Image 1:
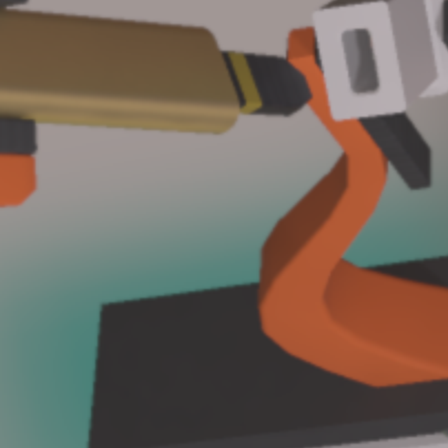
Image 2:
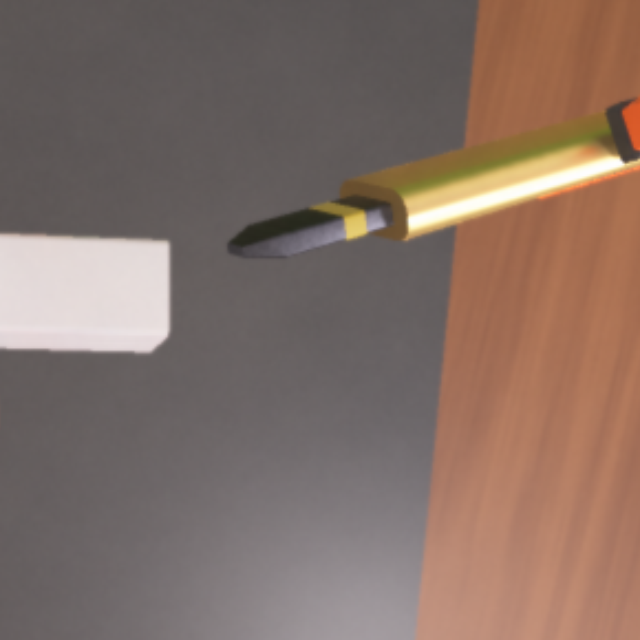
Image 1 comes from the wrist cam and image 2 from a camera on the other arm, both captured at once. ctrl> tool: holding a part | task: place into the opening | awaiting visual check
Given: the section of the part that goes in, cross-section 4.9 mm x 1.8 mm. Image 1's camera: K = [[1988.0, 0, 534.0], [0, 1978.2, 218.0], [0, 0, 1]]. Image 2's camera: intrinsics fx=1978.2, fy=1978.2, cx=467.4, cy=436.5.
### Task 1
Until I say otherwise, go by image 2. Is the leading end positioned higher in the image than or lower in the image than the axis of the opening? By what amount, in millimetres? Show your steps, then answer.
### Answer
Leading end at x=235, y=250, opening at x=158, y=297
Gap along the axis ≈ 5.3 mm
Pushed straight in, it lands at x=160, y=247
Its miss has a component of 50.4 px up in the image
Scale that way ≈ 14.16 px/mm
Offset = 50.4 / 14.16 = 3.6 mm
Final answer: higher, 3.6 mm
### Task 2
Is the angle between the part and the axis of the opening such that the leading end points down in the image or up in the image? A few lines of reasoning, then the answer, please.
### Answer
Leading end at x=235, y=250
30 mm back along its center line: x=552, y=157
If it were straight, that would be at x=628, y=266
The difference has a component of 110.0 px up in the image
At about 12.93 px/mm, that's 110.0 / 12.93 = 8.5 mm
Its rear end leans asin(8.5 / 30) = 16° that way, so its leading end points down in the image
Final answer: down
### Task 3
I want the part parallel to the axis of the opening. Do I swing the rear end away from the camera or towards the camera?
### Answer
towards
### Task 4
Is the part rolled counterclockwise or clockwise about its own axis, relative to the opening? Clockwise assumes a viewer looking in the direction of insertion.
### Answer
counterclockwise
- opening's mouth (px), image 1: x=359, y=61
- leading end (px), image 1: x=305, y=87
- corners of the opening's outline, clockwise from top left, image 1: x=339, y=31, x=367, y=27, x=379, y=90, x=351, y=94
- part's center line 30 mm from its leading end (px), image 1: x=43, y=67
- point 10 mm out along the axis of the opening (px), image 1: x=329, y=84
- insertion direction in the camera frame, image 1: [0.16, -0.27, 0.95]
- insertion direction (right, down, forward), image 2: [-0.96, -0.01, -0.29]
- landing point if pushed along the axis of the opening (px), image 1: x=322, y=75
